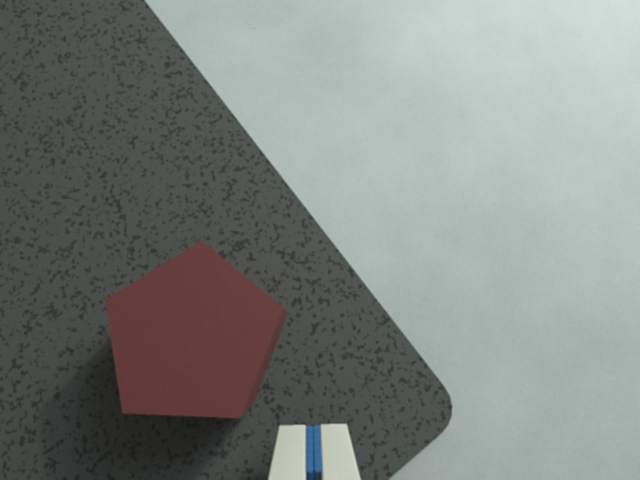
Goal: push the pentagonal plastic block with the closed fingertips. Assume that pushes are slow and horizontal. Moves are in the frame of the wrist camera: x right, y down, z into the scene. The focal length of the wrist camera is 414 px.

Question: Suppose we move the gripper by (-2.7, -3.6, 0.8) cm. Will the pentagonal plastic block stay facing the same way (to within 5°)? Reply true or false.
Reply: false

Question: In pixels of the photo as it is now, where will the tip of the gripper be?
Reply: (234, 329)

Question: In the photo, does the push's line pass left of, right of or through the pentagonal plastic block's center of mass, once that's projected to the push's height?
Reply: Right of it
